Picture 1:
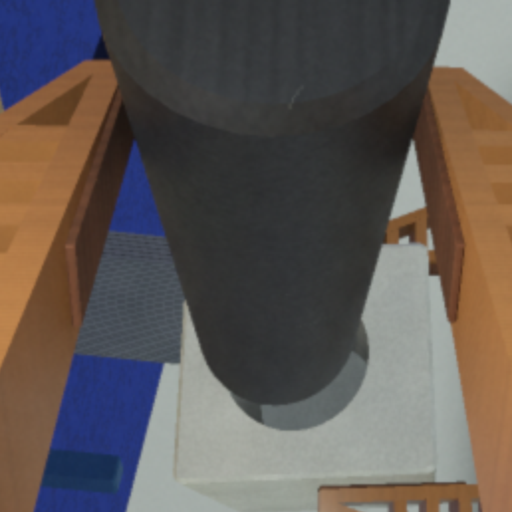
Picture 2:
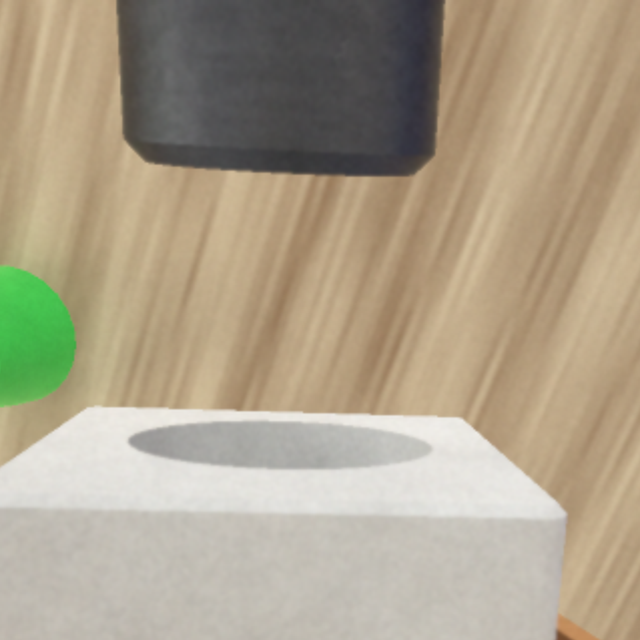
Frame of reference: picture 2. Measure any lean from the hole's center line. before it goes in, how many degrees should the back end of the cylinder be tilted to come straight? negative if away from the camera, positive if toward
-6.8°
